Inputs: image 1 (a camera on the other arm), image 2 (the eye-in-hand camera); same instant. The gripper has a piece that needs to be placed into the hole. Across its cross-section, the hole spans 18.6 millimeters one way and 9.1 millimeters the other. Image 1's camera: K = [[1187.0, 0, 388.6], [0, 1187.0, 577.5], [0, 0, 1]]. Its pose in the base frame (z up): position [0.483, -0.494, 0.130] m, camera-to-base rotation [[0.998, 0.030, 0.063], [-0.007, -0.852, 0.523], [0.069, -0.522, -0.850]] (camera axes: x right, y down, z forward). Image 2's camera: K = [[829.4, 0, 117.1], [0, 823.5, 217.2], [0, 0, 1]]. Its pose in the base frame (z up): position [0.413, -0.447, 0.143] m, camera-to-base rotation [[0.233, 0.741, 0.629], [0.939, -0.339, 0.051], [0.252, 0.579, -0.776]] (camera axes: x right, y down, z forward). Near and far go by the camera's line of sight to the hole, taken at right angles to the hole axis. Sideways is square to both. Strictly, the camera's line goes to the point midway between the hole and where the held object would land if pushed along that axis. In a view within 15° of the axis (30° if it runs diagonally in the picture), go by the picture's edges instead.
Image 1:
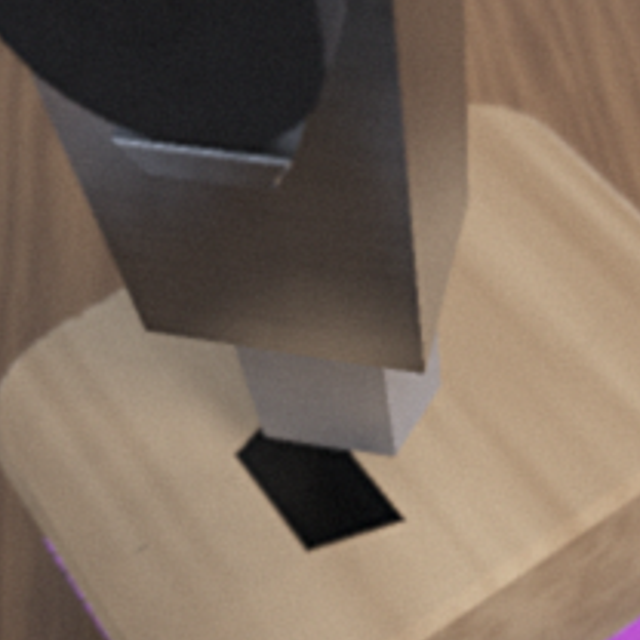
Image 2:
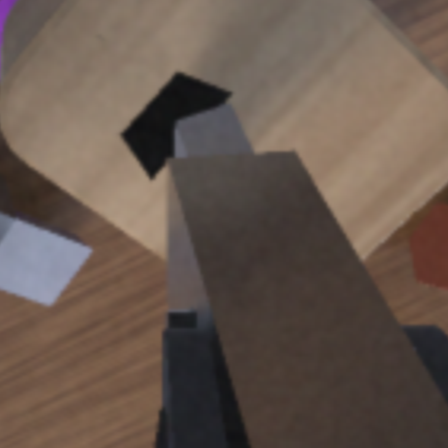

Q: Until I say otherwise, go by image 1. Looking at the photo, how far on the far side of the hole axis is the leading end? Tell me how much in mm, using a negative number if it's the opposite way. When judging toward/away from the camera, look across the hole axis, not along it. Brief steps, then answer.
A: Image 1: leading end at (340, 411), hole at (310, 476)
Image 2: leading end at (200, 155), hole at (170, 121)
Let g be the gap along the axis, d the offset away from image 1's camera, and s the offset to the right in image 1
s ≈ 4.2 mm
In image 1 it looks 4.7 mm out along the axis: 0.52 g + 0.85 d - 0.03 s = 4.7
In image 2 it looks 2.1 mm across the axis (right is positive): 0.99 d + 0.12 s = 2.1
Solving: g = 6.6 mm, d = 1.6 mm
Final answer: 1.6
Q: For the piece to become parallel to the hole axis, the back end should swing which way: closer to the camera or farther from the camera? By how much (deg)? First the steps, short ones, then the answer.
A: If it were straight, the piece would be seen about 34° from end-on
It's seen about 32° from end-on
Its back end leans 34 - 32 = 2° closer to the camera, so its leading end points farther from the camera
Final answer: farther, 2°
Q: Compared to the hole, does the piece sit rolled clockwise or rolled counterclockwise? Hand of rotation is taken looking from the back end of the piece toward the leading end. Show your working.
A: Across its leading end, its midline runs from (258, 398) to (424, 425)
Matched to the hole, that would run from (294, 353) to (389, 472)
So it's rolled about 43° counterclockwise
Final answer: counterclockwise
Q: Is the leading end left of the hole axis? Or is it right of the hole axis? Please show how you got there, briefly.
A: Leading end at (340, 411), hole at (310, 476)
Gap along the axis ≈ 6.5 mm
Pushed straight in, it lands at (350, 449)
Its miss has a component of 45.4 px right
Scale that way ≈ 10.7 px/mm
Offset = 45.4 / 10.7 = 4.2 mm
Final answer: right
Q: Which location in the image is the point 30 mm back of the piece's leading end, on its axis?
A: (289, 173)
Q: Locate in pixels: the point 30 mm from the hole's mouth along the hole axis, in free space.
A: (243, 264)
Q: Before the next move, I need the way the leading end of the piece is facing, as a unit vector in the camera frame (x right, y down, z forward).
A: [0.07, 0.39, 0.92]
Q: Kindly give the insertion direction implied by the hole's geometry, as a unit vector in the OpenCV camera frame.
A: [0.10, 0.42, 0.90]
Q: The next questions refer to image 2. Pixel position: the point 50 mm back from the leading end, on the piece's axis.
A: (288, 390)
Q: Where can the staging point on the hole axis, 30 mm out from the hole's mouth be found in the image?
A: (210, 216)
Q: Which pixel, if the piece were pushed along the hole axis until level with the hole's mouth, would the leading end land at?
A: (192, 137)
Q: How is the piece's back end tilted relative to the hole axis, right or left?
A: left
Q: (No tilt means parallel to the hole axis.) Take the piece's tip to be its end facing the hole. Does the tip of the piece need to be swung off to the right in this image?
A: No.
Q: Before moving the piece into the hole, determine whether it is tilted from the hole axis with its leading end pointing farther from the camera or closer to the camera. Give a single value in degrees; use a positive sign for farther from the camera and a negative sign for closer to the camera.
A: -1
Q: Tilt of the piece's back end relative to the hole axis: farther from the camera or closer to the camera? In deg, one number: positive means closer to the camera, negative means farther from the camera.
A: -1
